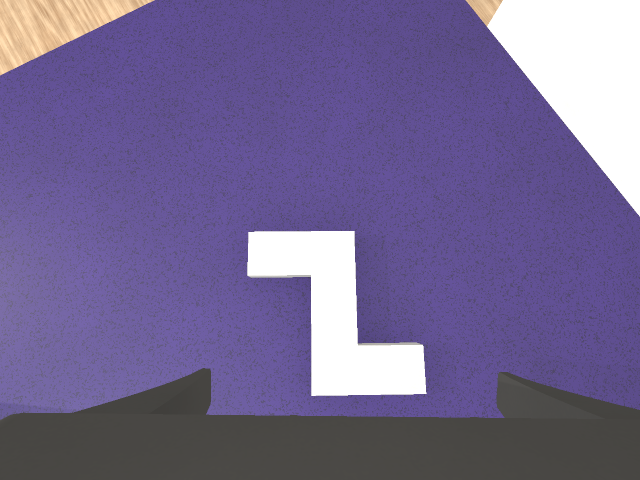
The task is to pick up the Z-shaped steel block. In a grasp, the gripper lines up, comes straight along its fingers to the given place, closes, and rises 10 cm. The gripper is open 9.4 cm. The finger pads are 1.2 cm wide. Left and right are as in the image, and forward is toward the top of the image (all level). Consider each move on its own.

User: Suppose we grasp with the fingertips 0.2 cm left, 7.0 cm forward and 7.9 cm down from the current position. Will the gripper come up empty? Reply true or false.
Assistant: true

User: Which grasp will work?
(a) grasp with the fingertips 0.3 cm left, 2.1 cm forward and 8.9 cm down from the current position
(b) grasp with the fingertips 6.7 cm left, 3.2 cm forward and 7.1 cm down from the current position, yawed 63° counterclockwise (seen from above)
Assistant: (a)

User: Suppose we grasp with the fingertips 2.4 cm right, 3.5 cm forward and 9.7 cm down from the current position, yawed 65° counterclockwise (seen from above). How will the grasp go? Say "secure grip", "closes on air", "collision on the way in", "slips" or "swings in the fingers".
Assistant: collision on the way in

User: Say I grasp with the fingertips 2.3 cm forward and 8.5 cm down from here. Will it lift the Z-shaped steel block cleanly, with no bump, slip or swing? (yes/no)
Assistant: yes

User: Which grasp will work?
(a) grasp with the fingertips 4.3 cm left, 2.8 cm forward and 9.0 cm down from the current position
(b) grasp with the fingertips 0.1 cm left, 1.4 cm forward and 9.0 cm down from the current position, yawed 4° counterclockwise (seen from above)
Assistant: (b)

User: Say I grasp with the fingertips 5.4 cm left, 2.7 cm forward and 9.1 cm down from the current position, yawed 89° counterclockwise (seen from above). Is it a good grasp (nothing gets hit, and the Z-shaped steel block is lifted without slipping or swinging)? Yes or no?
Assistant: No
